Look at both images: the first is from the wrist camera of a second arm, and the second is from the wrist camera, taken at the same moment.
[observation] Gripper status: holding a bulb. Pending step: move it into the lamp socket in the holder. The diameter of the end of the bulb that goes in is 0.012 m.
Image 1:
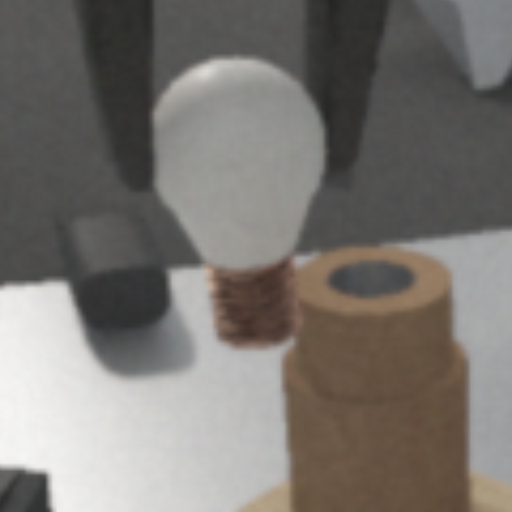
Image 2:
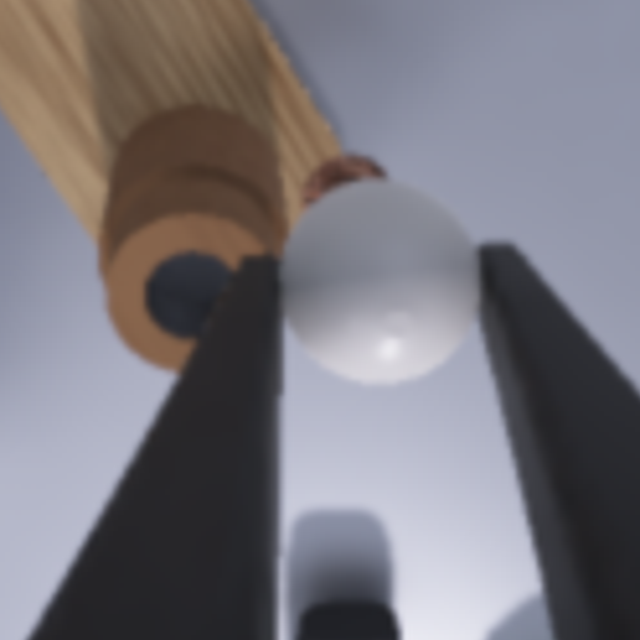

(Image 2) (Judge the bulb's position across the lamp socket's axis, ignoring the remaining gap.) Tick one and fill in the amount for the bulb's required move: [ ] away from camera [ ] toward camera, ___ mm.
Away from camera, 12.6 mm
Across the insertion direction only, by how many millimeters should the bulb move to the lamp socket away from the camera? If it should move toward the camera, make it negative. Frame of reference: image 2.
+12.6 mm
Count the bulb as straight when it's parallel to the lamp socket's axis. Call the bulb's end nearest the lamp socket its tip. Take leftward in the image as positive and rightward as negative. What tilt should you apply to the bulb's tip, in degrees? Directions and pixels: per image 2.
-3°
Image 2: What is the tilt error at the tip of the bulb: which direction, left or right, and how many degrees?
Left, 3°
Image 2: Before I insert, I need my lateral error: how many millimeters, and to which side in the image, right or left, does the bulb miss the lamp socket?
20.8 mm, right
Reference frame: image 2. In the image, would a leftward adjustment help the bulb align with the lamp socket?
Yes
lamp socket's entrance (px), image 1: (371, 278)
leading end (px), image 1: (258, 331)
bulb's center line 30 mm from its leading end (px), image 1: (232, 116)
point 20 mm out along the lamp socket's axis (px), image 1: (366, 146)
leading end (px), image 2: (347, 196)
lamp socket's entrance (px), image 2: (193, 296)
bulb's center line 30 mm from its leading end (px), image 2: (386, 296)
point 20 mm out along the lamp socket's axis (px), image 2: (191, 368)
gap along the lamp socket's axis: 1.6 mm
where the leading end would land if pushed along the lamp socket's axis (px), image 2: (346, 192)
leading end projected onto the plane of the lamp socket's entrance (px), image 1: (259, 342)
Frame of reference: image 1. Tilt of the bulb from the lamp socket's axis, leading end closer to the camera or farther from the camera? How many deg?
farther, 1°
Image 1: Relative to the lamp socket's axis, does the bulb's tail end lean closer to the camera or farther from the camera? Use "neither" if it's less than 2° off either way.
neither
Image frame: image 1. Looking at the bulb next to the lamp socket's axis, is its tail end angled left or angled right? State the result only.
left
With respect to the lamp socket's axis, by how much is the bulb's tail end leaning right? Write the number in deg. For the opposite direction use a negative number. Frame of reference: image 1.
-3
